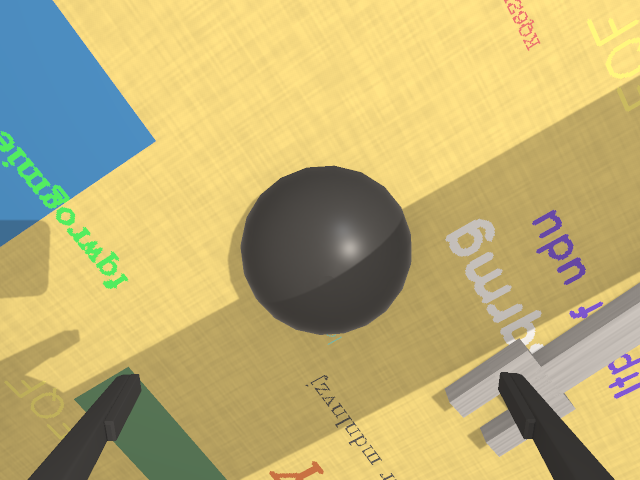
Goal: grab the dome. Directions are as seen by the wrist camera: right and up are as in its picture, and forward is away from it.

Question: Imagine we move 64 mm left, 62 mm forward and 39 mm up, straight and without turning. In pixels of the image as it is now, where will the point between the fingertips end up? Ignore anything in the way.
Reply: (131, 220)

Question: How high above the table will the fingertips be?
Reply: 8 mm

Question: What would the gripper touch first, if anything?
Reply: The dome
